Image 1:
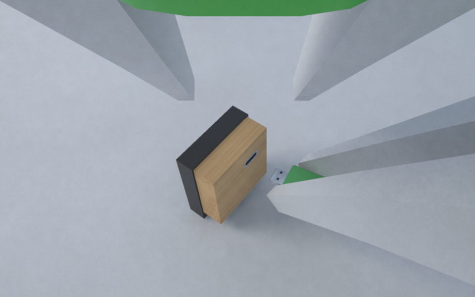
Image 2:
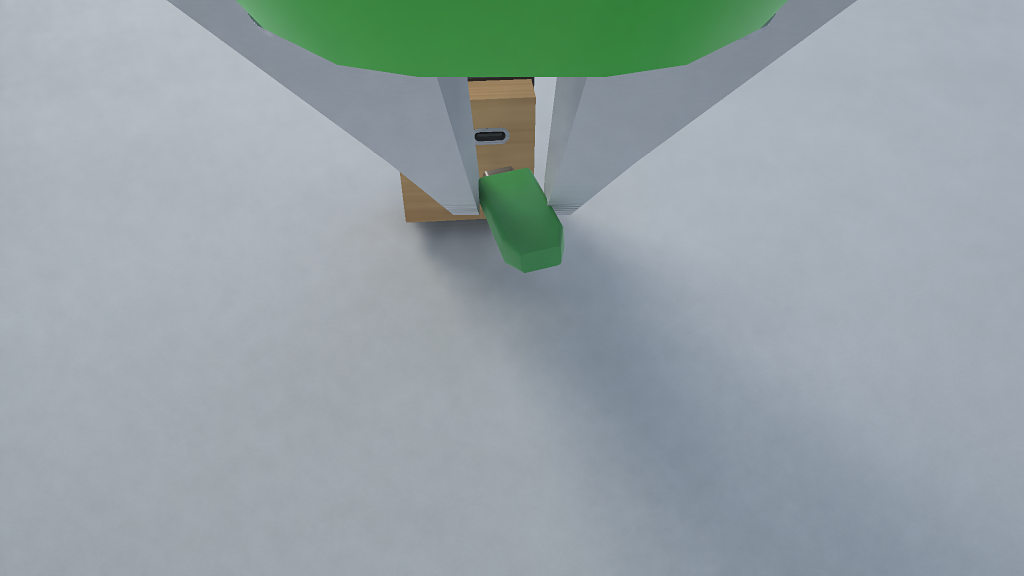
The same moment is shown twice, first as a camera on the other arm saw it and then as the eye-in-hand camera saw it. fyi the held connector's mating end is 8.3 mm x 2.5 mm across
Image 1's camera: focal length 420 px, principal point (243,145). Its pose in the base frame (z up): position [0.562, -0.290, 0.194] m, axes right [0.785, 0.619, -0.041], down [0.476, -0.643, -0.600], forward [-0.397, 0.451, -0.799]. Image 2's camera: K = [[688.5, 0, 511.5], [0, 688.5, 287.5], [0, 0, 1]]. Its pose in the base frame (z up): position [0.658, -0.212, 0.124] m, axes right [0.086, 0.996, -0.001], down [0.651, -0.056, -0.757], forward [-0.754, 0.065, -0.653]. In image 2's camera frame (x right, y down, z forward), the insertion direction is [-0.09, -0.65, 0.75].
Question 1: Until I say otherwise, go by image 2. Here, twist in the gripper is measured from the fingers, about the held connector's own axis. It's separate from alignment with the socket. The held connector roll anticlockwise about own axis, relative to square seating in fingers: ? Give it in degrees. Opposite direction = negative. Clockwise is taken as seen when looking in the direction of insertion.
5.1
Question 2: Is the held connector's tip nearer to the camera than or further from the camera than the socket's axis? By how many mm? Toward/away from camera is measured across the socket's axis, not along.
further, 4.3 mm
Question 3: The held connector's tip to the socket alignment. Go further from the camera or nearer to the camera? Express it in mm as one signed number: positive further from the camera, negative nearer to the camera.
-4.3
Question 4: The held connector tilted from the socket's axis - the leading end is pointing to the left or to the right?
left
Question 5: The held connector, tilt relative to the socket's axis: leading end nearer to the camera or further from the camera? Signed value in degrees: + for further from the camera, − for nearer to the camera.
0.5
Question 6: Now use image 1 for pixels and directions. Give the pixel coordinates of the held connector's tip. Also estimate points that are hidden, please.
(273,174)
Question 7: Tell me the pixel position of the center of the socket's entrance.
(251,158)
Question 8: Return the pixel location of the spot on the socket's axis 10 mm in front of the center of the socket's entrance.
(268,169)
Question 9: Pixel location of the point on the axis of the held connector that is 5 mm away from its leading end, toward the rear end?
(282,178)
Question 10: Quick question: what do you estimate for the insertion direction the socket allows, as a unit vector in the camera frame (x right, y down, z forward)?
[-0.78, -0.48, 0.40]
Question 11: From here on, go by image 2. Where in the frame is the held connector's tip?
(498,172)
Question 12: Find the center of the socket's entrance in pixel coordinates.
(489,136)
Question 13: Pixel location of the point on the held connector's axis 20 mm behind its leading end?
(518,212)
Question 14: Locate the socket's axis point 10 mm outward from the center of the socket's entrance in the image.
(492,154)
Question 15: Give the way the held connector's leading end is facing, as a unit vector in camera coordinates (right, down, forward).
[-0.25, -0.61, 0.75]
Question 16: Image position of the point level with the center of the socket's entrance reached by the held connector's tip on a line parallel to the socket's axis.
(495,149)
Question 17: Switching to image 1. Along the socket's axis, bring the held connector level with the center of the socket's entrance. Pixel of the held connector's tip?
(252,161)
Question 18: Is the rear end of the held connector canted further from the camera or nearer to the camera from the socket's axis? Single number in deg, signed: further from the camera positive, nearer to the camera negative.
3.4
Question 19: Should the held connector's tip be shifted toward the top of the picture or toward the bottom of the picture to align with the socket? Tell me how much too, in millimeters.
up, 0.8 mm
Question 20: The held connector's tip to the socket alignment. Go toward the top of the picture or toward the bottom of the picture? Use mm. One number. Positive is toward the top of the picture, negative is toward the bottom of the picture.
0.8
